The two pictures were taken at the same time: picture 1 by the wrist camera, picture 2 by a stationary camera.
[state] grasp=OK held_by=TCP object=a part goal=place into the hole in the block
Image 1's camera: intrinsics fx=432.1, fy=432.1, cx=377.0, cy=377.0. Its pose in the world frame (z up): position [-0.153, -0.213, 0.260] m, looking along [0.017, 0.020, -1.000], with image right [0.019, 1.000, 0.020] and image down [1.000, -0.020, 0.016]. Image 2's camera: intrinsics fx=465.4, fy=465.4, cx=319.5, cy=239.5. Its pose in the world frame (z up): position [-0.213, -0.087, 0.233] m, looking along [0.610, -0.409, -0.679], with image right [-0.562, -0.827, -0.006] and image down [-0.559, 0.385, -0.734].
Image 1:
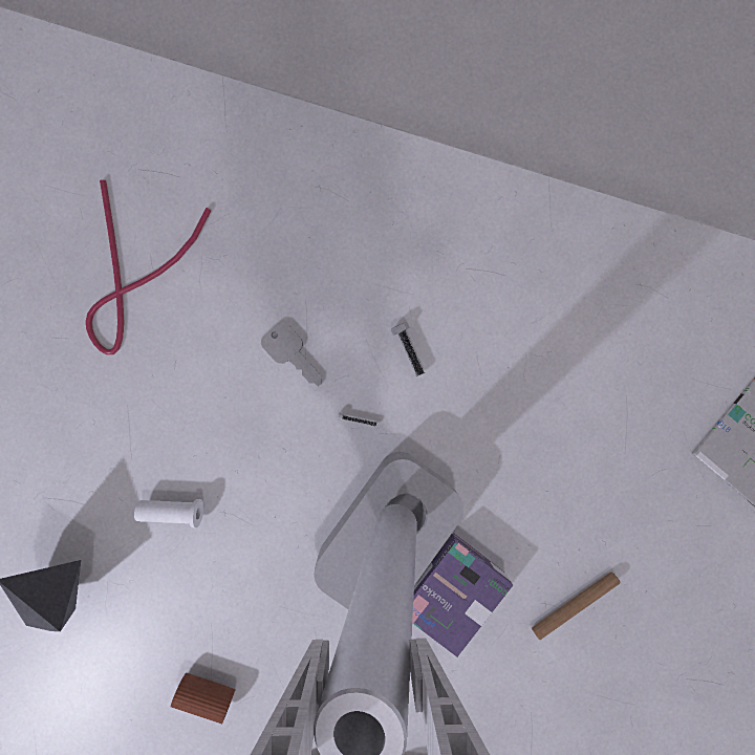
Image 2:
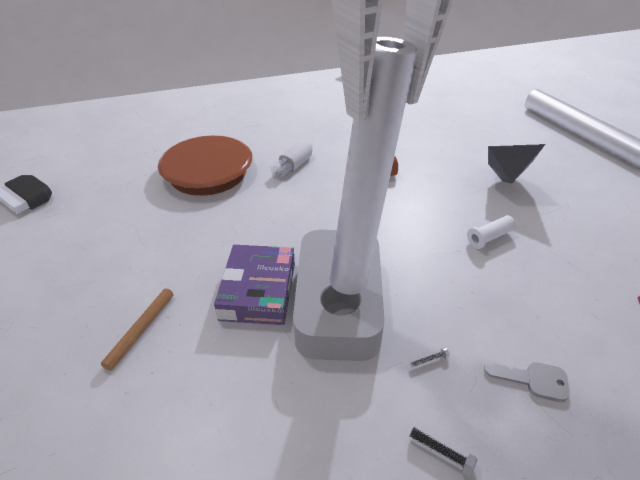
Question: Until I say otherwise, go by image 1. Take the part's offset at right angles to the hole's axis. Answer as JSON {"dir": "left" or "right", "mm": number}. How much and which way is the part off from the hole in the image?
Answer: {"dir": "left", "mm": 5.7}
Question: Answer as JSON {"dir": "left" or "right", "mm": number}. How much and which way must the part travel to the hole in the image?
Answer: {"dir": "right", "mm": 5.7}
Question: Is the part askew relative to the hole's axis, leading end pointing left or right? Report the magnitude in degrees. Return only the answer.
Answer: right, 7°
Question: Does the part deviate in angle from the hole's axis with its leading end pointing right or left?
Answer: right
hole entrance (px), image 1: x=405, y=515
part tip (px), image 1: x=396, y=524
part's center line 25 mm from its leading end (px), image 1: x=393, y=544
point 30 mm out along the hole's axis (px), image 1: x=410, y=536
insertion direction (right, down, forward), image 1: [-0.02, -0.02, 1.00]
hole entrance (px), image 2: x=340, y=298
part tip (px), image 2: x=348, y=281
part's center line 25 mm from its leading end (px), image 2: x=354, y=247
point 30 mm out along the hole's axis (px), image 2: x=342, y=262
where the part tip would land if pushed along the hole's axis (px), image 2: x=347, y=293
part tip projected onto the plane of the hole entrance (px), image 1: x=395, y=517
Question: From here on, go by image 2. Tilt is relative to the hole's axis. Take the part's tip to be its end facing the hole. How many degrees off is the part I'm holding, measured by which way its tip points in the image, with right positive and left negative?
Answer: -5°
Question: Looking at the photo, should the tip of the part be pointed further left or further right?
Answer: It should be pointed further right.
